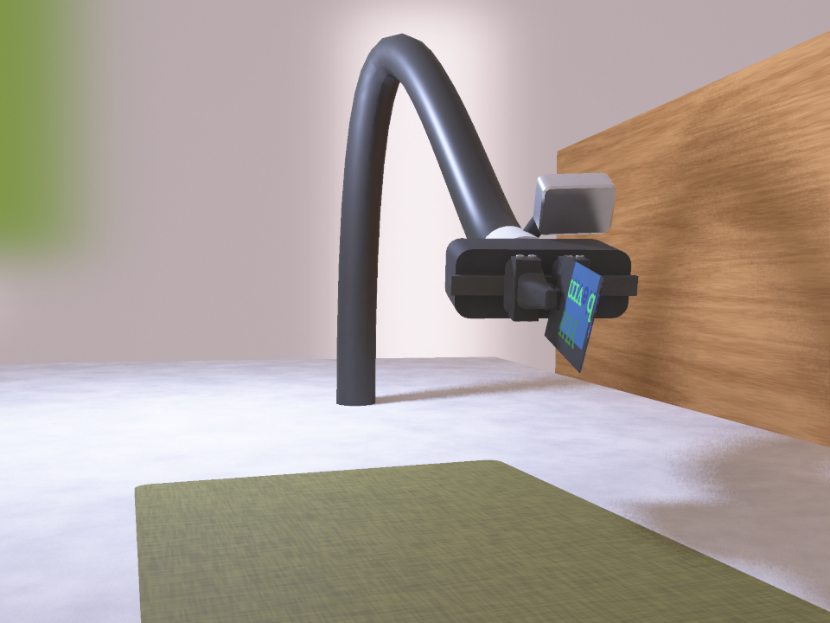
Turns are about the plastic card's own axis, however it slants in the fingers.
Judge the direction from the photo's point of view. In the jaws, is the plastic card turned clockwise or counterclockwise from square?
clockwise

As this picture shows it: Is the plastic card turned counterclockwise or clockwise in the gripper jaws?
clockwise

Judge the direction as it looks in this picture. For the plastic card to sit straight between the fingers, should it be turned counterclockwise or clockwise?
counterclockwise
